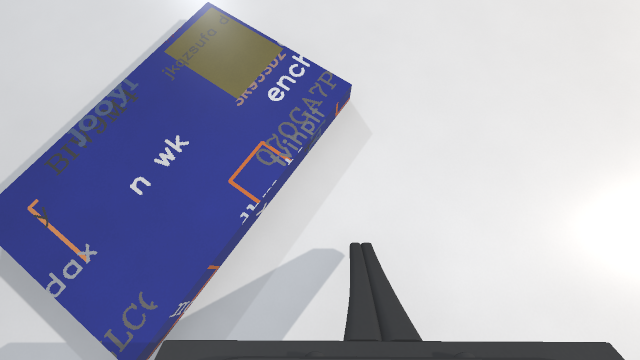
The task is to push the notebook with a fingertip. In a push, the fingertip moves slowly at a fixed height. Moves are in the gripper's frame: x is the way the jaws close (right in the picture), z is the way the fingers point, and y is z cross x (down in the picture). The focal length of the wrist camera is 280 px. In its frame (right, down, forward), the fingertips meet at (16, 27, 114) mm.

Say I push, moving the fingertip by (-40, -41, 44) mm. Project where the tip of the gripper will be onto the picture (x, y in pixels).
(270, 116)

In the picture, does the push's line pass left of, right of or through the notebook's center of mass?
Right of it

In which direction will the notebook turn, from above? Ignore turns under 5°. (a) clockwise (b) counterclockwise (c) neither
b
